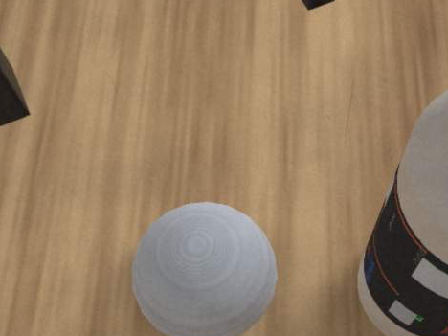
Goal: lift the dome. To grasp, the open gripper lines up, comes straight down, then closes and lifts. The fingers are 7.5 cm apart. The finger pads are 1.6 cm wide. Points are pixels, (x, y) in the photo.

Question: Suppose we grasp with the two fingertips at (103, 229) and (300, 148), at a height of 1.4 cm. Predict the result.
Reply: A finger catches its edge, and pushes it aside.
